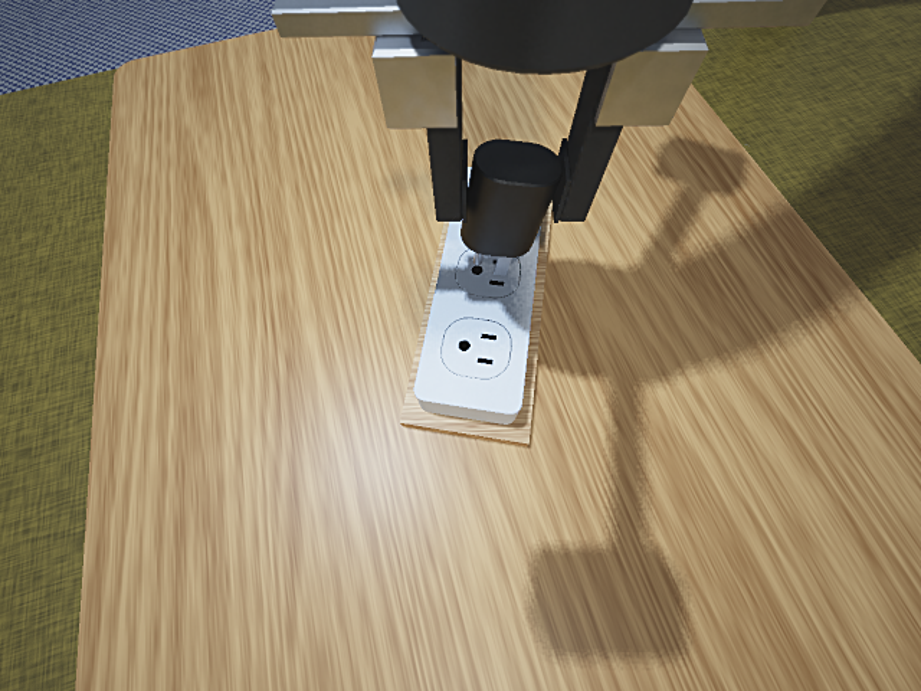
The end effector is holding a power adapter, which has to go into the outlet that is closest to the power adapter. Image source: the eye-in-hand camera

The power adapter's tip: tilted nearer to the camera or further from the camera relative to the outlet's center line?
nearer

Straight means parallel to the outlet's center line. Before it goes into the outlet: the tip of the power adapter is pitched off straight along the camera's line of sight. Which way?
Toward the lens

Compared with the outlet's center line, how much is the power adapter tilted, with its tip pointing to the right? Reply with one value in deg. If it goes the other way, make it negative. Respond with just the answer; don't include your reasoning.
-8

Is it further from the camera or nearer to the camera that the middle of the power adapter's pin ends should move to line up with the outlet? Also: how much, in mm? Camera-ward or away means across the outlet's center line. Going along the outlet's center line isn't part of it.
further, 0.9 mm
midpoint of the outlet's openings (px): (488, 271)
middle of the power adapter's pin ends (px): (488, 263)
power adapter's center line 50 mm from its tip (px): (513, 180)
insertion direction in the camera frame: [0.04, 0.37, 0.93]
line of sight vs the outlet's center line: 34°
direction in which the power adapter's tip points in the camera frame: [-0.10, 0.42, 0.90]
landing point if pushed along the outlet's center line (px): (488, 272)
